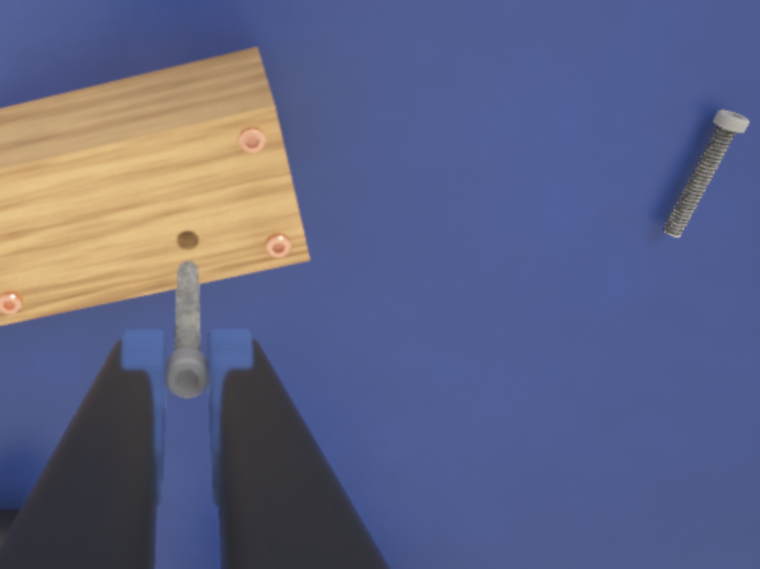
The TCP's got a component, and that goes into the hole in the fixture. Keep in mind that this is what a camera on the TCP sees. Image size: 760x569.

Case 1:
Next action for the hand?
Swing the component's rear end 10° away from the camera, pivoting on its leading end. Then slide it straight in.
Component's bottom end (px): (188, 269)
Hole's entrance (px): (187, 240)
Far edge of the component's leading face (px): (188, 279)
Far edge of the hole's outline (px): (187, 249)
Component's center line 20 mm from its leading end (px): (187, 329)
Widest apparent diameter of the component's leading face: 21 px
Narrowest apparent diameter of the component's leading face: 19 px
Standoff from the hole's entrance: 9.7 mm
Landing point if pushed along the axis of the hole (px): (187, 239)
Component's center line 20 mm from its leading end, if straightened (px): (188, 348)
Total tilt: 10°
